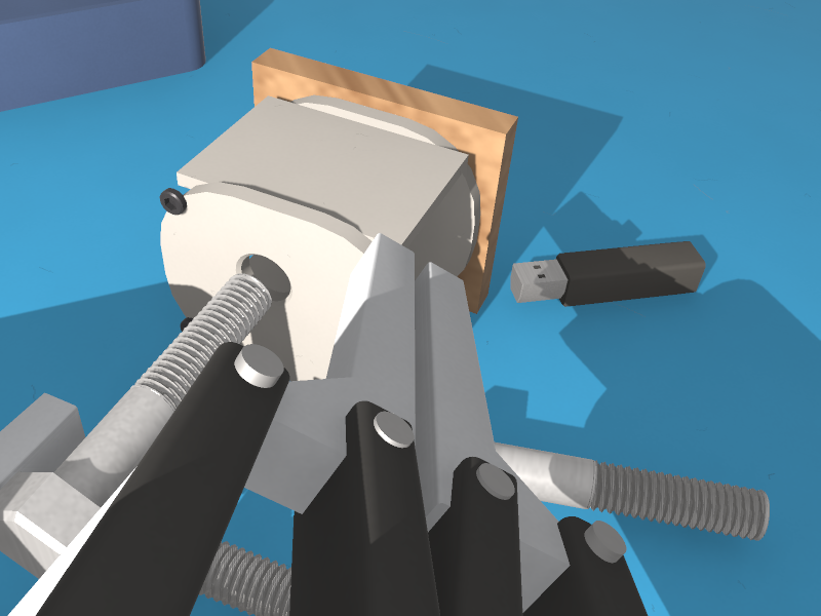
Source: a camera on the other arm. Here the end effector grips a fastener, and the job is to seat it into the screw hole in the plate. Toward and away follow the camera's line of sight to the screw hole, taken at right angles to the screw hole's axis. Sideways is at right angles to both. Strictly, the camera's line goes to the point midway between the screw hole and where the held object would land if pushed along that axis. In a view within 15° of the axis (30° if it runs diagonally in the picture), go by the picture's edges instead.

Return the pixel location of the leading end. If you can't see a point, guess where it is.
(251, 292)
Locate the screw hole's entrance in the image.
(263, 280)
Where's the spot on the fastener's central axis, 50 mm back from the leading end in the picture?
(89, 479)
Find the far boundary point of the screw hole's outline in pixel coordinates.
(251, 293)
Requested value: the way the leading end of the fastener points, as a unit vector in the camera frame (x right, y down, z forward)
[0.39, -0.61, 0.69]
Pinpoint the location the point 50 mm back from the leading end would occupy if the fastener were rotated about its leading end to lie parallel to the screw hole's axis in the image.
(84, 477)
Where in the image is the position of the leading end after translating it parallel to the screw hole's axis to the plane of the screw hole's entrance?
(261, 281)
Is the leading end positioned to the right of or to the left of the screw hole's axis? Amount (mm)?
Left, 0.3 mm
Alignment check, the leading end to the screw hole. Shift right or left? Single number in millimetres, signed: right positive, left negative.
0.3
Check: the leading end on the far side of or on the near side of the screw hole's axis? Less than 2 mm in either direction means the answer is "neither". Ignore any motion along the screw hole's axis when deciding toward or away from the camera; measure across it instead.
neither
